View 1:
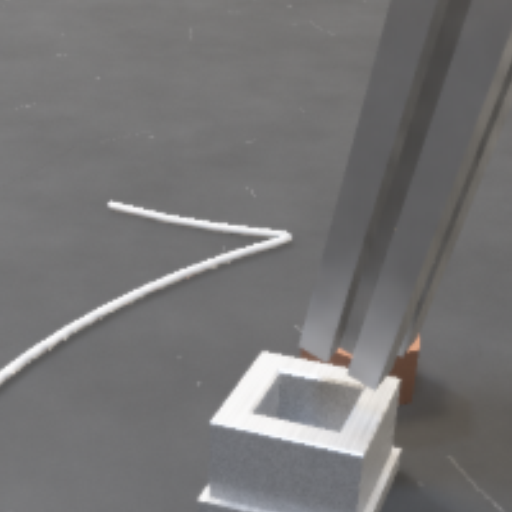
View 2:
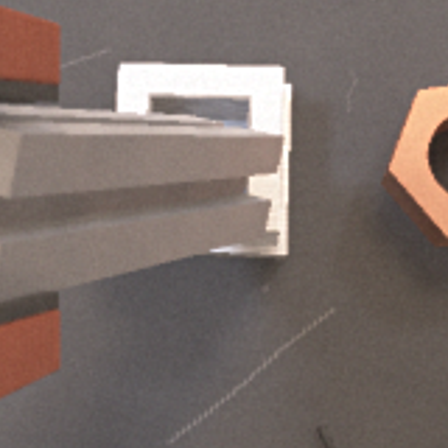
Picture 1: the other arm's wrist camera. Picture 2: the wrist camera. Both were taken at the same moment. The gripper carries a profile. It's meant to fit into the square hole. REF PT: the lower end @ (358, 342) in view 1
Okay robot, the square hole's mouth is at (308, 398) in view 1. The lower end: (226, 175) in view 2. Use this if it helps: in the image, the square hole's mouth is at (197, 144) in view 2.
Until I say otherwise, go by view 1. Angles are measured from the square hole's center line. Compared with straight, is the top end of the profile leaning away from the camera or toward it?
Toward
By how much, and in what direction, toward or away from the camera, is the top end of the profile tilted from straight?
20° toward the camera
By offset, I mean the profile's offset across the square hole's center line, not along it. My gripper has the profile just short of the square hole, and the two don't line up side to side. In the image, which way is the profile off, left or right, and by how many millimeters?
Right, 10.2 mm
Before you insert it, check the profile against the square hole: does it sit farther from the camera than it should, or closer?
Farther
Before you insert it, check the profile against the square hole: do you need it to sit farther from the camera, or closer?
Closer
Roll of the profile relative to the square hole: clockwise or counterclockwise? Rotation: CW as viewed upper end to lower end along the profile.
Clockwise
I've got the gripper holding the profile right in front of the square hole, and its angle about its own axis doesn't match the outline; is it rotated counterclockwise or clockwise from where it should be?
It's rotated 12° clockwise from where it should be.
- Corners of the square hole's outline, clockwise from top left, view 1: (280, 369), (364, 386), (340, 430), (251, 411)
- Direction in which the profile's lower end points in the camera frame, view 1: [-0.13, 0.54, 0.83]
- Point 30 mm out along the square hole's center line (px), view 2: (191, 109)
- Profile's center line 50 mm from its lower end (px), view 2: (127, 183)
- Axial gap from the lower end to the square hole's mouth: 13.2 mm
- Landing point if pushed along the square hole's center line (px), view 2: (227, 187)
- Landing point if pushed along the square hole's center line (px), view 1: (353, 392)
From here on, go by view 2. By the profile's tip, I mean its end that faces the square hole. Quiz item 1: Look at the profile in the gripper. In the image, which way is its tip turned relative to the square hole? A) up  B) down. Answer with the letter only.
A
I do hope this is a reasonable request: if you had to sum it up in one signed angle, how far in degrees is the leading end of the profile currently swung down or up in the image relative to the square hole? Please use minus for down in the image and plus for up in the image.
+12°
